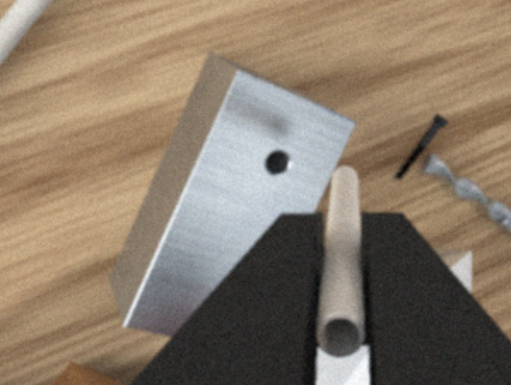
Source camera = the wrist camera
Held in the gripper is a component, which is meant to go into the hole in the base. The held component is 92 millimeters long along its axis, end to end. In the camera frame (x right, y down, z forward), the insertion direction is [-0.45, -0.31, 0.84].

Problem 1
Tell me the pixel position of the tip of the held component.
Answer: (344,178)
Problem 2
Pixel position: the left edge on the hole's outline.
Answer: (265,165)
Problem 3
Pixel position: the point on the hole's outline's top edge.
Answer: (277,151)
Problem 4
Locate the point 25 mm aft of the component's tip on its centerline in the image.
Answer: (344,203)
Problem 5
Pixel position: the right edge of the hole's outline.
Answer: (289,161)
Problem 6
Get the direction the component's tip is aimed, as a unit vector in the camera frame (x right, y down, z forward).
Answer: [-0.07, -0.23, 0.97]
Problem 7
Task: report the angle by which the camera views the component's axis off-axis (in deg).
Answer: 12
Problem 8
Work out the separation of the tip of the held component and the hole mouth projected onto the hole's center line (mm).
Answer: 24.6
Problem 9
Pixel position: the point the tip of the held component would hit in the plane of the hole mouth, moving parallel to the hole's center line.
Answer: (309,151)
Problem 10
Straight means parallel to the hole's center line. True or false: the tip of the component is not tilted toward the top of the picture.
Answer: True
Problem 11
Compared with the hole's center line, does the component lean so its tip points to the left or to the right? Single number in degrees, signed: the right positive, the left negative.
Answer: 23
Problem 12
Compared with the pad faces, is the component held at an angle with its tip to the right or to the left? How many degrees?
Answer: 0°
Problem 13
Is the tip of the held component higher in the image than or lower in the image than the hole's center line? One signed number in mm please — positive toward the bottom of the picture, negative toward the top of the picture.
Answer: -2.0
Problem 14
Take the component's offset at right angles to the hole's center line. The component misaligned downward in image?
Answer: No
